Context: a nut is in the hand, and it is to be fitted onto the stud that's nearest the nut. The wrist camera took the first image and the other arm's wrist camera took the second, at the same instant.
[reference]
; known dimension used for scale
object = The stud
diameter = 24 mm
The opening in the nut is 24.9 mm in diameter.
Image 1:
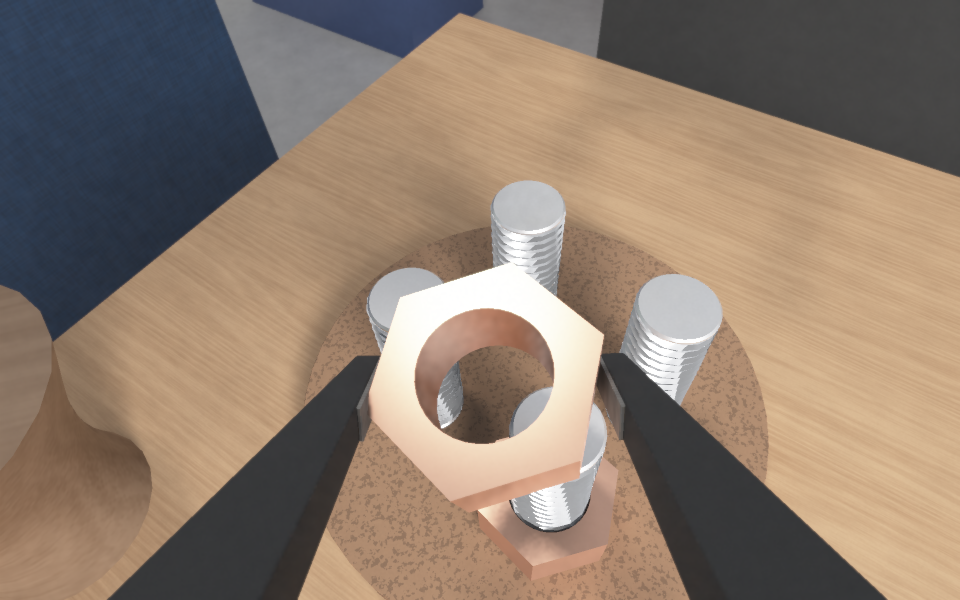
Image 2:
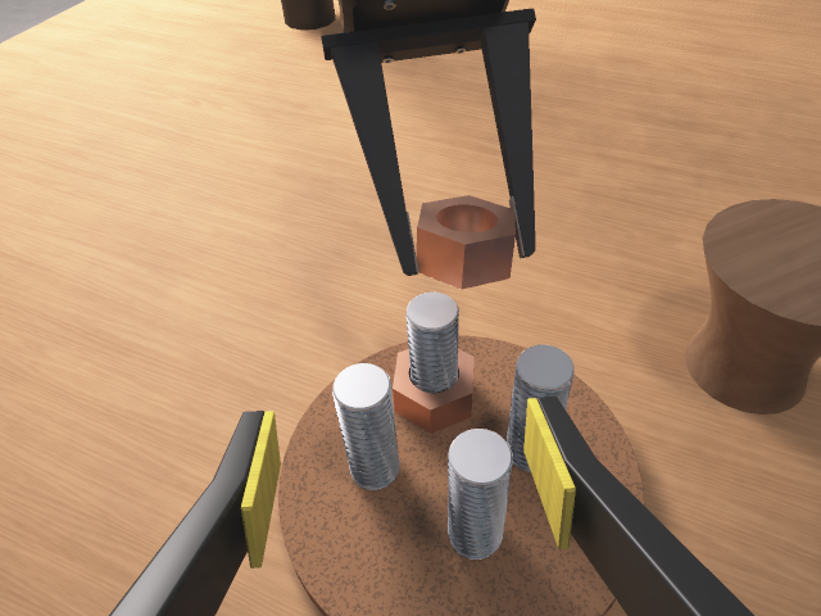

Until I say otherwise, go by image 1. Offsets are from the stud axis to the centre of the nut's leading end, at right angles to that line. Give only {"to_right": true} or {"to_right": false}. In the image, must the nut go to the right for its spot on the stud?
{"to_right": true}
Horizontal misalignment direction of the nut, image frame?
left
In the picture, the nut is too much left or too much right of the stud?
Too much left
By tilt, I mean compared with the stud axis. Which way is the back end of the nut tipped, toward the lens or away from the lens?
Toward the lens
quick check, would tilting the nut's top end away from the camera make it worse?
no
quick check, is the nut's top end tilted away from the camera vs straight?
no
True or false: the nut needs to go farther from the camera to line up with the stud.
True
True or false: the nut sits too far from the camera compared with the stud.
False
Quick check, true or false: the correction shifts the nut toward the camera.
False
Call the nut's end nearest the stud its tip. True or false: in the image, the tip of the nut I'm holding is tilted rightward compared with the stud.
True
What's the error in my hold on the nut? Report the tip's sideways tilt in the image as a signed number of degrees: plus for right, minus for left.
4.4°
